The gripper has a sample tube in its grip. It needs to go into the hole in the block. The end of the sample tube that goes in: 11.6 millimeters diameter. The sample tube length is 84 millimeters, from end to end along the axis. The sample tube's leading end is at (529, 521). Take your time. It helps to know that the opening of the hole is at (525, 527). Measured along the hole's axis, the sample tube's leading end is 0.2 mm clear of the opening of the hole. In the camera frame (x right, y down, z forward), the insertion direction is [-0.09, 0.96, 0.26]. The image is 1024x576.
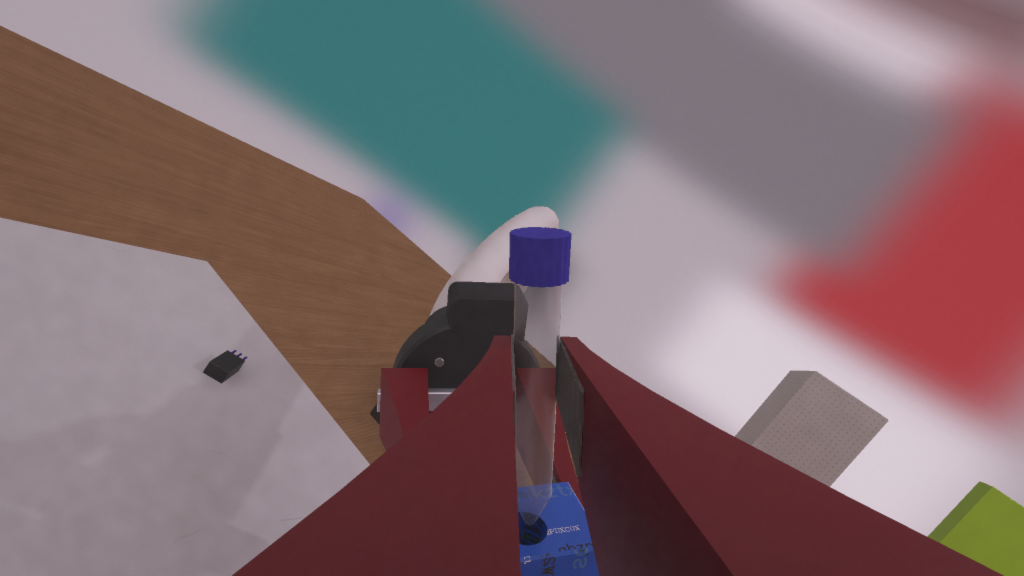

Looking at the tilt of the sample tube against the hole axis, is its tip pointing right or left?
right

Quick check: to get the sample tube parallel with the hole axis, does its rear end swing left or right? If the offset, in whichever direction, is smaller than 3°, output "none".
right

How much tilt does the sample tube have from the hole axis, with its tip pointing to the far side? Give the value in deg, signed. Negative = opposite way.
3

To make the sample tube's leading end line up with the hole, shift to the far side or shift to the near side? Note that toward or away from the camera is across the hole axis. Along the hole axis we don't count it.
near side

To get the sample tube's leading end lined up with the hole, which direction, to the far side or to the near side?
near side
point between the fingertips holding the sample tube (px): (534, 364)
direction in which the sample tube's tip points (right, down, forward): [-0.02, 0.95, 0.30]
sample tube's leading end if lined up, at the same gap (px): (525, 527)
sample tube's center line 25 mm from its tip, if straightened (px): (538, 445)
